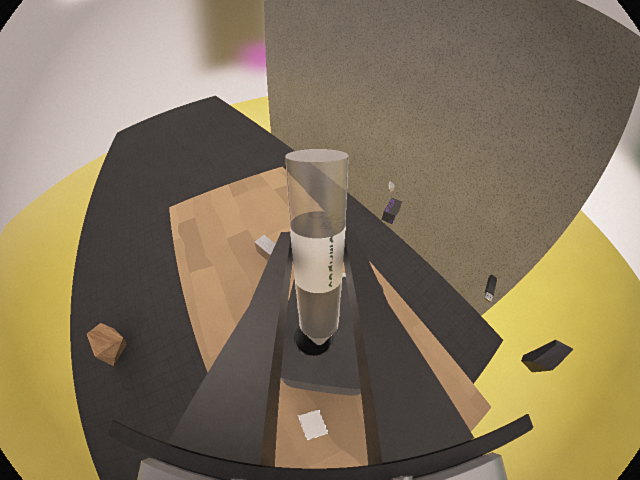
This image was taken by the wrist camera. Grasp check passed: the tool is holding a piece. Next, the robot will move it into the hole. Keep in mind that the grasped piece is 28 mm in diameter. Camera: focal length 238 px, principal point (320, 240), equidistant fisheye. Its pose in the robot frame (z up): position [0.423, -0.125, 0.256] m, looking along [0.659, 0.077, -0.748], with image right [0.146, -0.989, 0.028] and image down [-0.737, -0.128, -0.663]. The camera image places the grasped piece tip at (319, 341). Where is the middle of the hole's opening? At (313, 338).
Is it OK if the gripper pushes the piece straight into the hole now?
Not yet. Swing the piece's upper end 3° right and 16° towards the camera, pivoting on its leading end. Move the piece 0.0048 m left and 0.0045 m away from the camera. Then push it straight in.
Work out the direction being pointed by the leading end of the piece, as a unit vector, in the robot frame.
[-0.26, -0.07, -0.96]
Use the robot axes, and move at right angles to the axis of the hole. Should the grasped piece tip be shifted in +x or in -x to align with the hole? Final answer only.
+x
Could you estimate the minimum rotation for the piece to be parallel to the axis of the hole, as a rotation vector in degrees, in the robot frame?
[4, -15, 0]
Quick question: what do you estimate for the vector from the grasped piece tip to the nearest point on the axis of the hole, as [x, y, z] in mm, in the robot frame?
[4.0, 5.2, 0.0]
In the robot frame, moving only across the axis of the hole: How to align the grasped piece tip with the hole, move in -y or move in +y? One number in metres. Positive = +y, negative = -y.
0.0052
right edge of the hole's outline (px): (331, 338)
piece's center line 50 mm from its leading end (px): (318, 299)
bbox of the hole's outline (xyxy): [295, 321, 331, 355]
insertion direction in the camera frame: [-0.03, 0.66, 0.75]
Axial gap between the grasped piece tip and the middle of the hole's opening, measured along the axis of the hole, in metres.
Unclear from this far: roughly 0.0020 to 0.0230 m. A closer look would settle it.
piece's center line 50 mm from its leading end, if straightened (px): (321, 317)
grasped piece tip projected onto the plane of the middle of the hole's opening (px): (319, 343)
